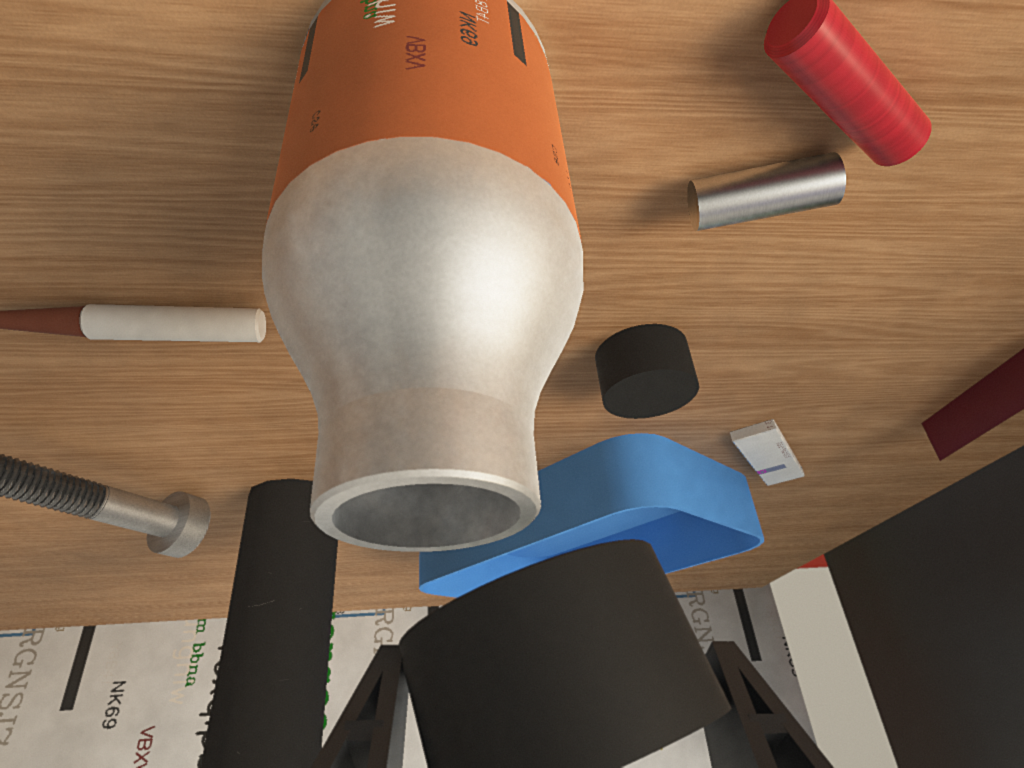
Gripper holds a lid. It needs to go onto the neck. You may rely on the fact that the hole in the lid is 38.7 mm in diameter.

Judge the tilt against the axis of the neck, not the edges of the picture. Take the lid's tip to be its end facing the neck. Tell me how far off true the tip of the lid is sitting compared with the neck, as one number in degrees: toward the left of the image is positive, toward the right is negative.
16°
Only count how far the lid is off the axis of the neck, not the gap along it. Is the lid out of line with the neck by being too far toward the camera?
No
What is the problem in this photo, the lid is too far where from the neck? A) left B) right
B
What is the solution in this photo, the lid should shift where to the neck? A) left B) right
A
